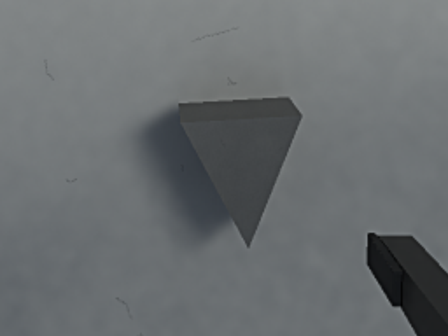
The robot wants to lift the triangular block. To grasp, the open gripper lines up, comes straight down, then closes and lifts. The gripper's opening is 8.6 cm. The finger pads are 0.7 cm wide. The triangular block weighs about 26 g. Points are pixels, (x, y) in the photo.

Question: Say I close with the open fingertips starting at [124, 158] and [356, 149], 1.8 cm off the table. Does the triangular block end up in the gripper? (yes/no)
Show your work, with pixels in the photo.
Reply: Way in: clear.
The fingers overlap it by 1.0 cm from their tips.
Width at the pads: 3.1 cm
Once gripped, the pads press on it about 25° from head-on.
Weight: about 26 g
Center of mass: [239, 150], 0.0 cm horizontally from the middle of where it's gripped
The pads can hold that.
Answer: yes
